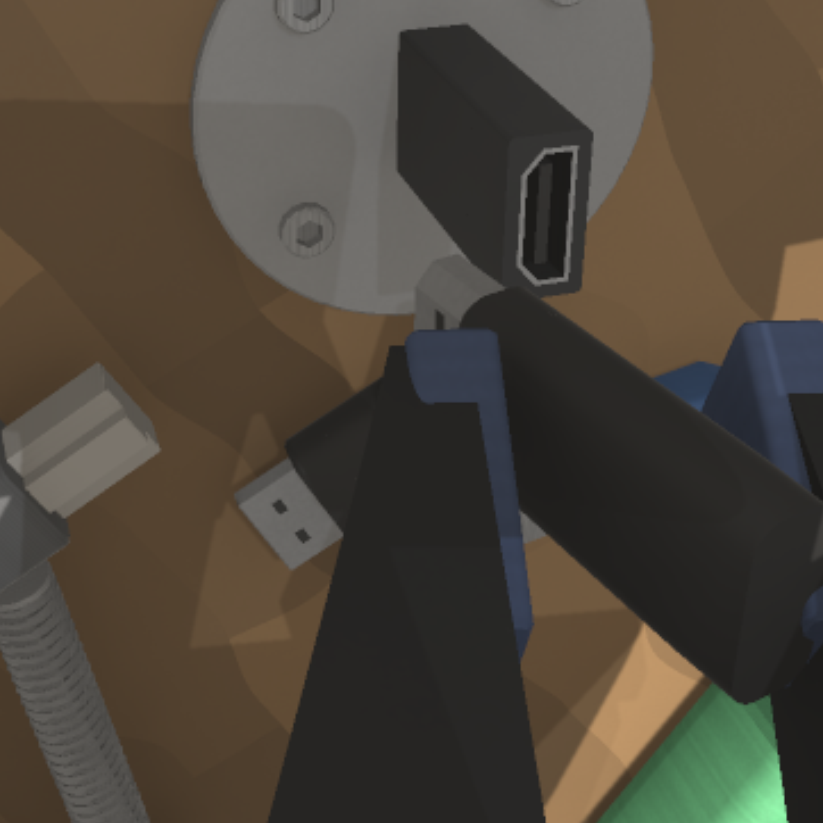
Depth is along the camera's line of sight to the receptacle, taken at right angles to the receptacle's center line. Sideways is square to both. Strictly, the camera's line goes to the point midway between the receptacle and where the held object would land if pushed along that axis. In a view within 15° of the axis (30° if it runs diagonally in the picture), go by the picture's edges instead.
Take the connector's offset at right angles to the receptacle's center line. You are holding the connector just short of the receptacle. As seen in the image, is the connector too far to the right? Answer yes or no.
No

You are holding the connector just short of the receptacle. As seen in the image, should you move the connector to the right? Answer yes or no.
Yes

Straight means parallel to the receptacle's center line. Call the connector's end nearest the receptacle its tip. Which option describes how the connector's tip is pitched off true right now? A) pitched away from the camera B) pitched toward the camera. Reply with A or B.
B

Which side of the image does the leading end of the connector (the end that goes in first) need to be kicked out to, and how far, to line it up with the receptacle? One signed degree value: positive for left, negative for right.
-11°
